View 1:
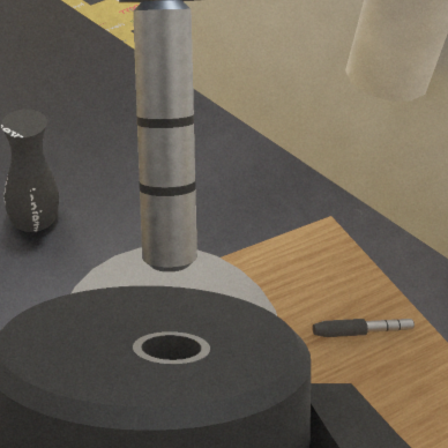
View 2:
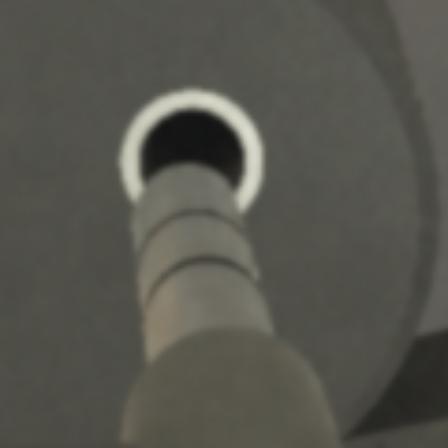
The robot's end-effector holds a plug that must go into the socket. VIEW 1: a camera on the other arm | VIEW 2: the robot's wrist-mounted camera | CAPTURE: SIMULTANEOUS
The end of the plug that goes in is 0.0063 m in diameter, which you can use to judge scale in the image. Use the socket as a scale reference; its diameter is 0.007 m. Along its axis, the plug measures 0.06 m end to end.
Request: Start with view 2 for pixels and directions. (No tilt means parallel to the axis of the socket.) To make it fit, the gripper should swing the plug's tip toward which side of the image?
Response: Right
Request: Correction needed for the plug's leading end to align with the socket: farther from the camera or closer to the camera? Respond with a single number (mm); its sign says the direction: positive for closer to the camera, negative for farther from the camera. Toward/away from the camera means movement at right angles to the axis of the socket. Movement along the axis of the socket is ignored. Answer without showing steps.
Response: 0.3
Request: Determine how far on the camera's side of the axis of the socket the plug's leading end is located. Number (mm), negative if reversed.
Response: -0.3
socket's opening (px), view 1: (171, 347)
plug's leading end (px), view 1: (169, 264)
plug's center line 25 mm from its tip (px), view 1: (163, 47)
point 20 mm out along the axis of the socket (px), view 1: (173, 175)
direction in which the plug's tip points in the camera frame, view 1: [0.03, 0.99, 0.14]
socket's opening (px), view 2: (192, 161)
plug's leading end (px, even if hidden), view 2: (185, 213)
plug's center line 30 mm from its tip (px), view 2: (226, 430)
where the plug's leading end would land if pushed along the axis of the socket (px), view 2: (190, 166)
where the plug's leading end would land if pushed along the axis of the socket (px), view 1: (169, 346)
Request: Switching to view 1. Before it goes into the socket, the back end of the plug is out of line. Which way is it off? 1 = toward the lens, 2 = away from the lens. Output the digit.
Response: 1
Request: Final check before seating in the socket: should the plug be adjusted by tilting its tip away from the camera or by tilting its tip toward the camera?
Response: It should be adjusted by tilting its tip 5° toward the camera.
